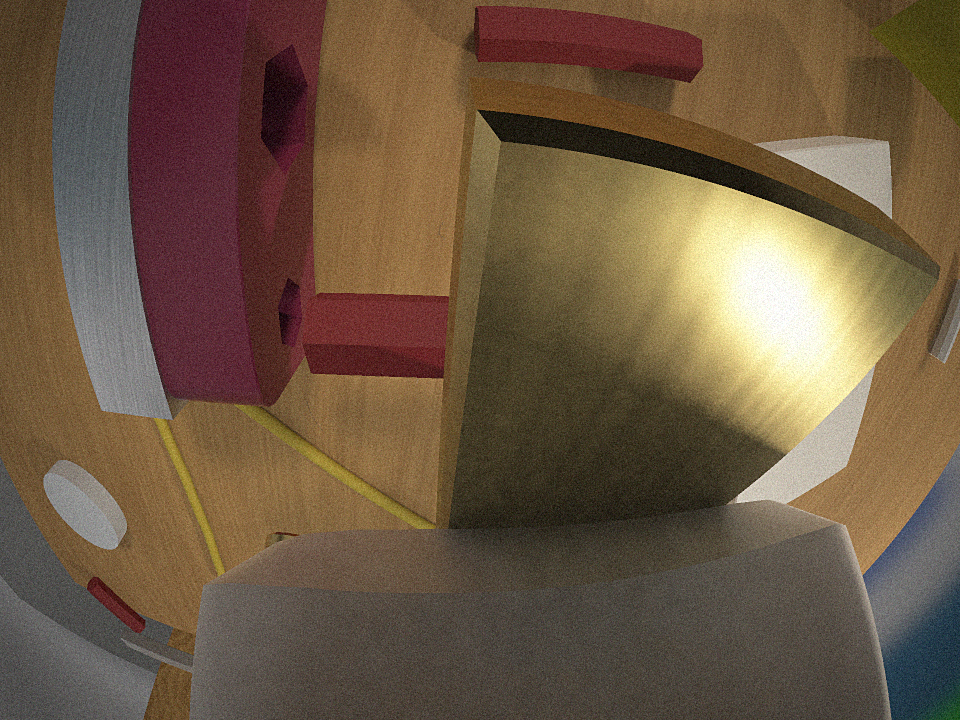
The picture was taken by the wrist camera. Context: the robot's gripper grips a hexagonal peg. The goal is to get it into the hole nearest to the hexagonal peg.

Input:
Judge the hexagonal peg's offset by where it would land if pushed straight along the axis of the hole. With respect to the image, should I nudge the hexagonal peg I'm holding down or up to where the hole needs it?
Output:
up

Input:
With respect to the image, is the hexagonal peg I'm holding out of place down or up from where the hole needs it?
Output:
down

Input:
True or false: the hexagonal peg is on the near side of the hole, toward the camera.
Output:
True
